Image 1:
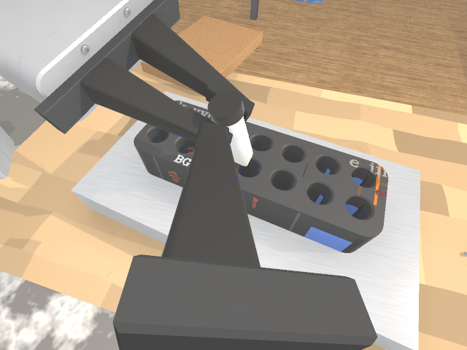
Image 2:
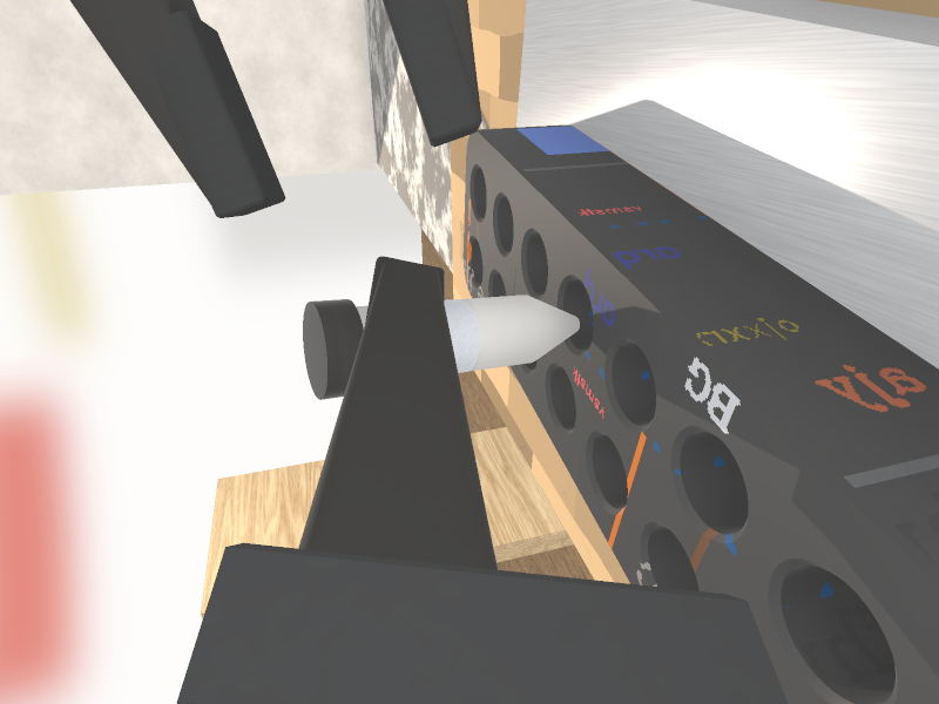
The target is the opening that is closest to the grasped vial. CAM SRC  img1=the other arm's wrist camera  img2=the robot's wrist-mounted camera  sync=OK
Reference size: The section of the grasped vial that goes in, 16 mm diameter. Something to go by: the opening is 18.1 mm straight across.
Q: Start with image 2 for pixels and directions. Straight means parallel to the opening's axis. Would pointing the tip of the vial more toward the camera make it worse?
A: No
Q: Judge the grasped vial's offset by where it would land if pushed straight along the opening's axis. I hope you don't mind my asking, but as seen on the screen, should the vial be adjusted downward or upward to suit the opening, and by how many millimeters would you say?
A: Upward, 2.0 mm
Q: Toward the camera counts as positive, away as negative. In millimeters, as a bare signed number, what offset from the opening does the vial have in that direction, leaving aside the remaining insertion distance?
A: 2.2
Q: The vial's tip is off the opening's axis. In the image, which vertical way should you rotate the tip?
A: Up
